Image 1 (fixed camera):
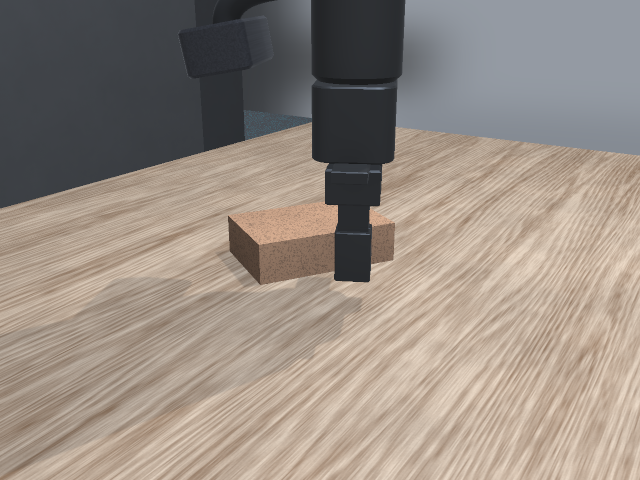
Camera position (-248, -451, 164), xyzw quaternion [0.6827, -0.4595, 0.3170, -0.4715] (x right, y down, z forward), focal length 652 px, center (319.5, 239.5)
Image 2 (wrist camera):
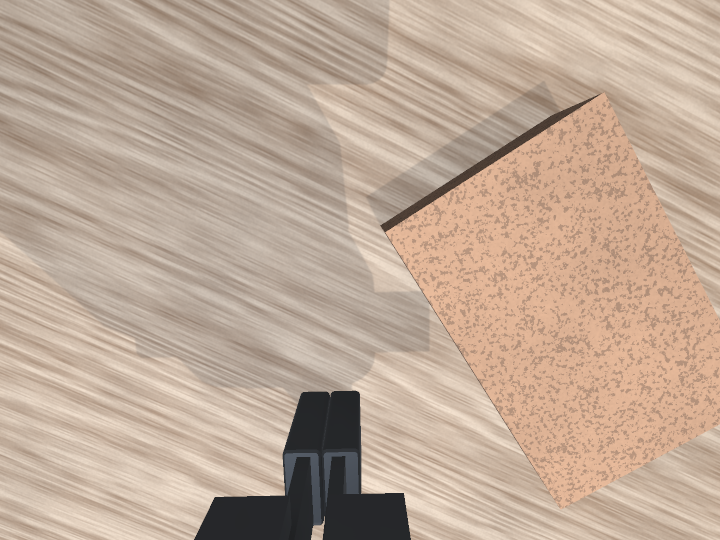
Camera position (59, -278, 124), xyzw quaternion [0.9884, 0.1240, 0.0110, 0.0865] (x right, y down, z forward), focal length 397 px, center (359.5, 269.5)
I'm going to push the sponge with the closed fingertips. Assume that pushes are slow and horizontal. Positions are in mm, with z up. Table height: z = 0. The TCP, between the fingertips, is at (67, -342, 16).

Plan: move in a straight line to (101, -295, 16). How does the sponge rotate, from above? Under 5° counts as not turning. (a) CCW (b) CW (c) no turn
b

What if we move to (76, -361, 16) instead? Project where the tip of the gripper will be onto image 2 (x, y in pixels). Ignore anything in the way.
(346, 481)

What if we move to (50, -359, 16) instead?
(261, 457)

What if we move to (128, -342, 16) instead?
(526, 467)

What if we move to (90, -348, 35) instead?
(408, 505)
